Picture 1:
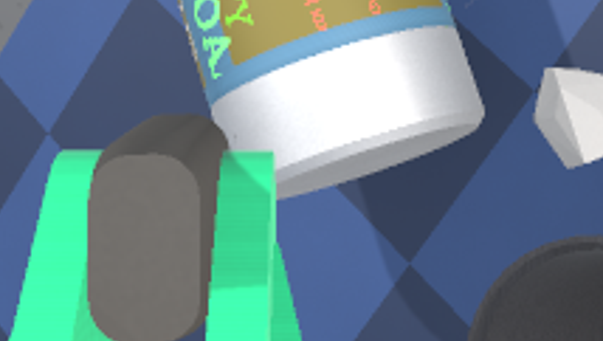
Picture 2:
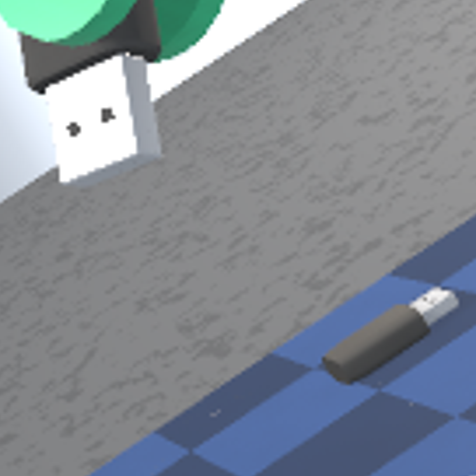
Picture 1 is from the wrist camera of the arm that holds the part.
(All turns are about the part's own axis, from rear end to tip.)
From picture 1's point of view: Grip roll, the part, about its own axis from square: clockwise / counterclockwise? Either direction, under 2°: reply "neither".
neither
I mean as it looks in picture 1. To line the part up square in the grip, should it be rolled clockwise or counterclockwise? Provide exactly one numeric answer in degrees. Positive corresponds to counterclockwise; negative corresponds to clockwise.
-1
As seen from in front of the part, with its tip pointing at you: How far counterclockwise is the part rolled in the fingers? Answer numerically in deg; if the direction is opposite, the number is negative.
-1
